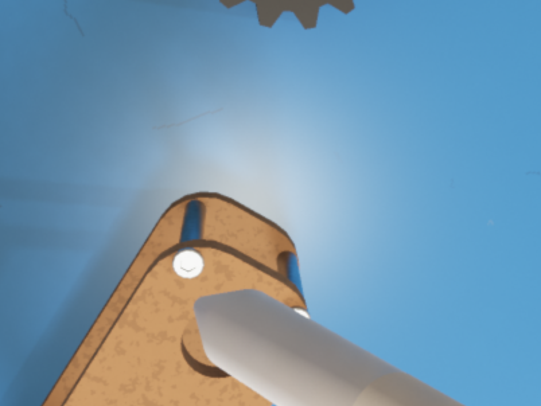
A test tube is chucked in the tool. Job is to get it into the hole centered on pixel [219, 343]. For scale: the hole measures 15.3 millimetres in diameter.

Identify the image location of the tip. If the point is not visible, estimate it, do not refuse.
(202, 305)
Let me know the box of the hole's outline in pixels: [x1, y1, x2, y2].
[181, 308, 257, 377]
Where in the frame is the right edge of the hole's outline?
(257, 344)
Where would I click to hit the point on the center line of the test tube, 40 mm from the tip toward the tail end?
(329, 383)
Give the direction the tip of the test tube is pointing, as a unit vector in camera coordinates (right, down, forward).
[-0.71, -0.27, 0.65]
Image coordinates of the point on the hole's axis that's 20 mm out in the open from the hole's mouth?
(218, 375)
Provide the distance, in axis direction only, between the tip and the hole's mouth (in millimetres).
31.8 mm
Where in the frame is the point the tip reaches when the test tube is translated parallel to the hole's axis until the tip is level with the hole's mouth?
(206, 261)
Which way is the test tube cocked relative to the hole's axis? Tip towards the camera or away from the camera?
Towards
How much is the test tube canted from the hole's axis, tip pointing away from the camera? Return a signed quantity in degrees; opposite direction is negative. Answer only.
-3
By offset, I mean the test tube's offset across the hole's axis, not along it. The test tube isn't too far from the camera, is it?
No, it isn't.
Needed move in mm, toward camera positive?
-17.4 mm
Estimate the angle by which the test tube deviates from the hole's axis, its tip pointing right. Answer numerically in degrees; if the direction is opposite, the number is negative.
-30
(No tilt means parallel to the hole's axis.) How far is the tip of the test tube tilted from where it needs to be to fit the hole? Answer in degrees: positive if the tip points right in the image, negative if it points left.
-30°
